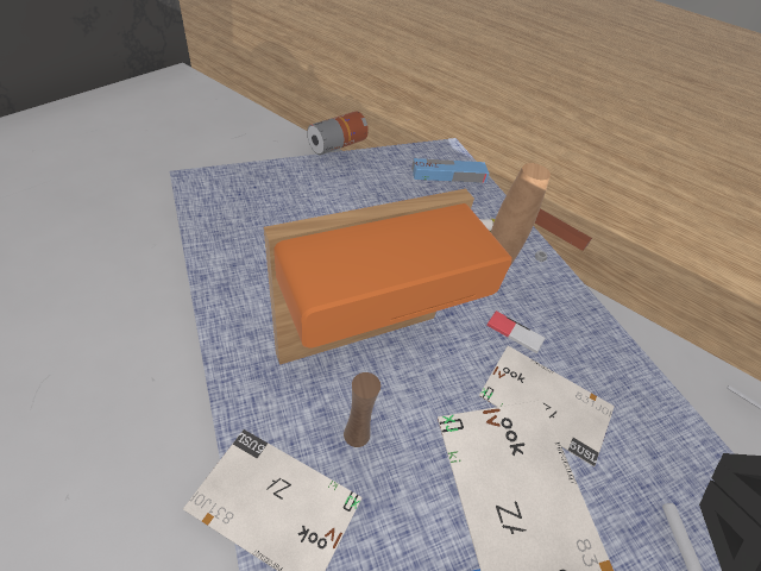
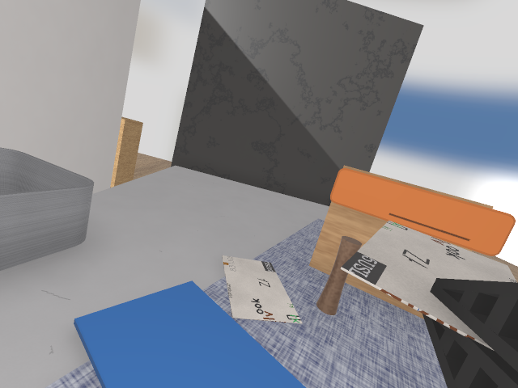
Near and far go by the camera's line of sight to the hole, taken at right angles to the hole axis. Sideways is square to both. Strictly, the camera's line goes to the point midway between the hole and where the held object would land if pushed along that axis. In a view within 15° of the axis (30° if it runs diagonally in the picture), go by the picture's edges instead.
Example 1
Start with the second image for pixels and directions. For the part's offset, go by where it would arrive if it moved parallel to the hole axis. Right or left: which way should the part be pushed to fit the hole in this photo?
It should be pushed to the right.
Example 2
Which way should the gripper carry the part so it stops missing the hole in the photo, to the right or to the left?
It should carry it to the right.
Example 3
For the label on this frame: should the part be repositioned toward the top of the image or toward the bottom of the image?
Bottom
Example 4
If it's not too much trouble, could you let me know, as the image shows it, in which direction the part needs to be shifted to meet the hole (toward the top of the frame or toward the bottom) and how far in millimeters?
Toward the bottom of the frame, 4 mm
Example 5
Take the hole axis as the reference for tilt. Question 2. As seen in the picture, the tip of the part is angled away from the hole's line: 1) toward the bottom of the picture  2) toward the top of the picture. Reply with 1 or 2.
2
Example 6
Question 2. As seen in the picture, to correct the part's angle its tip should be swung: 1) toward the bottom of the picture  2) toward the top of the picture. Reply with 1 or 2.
1
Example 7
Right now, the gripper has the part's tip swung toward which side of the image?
Right
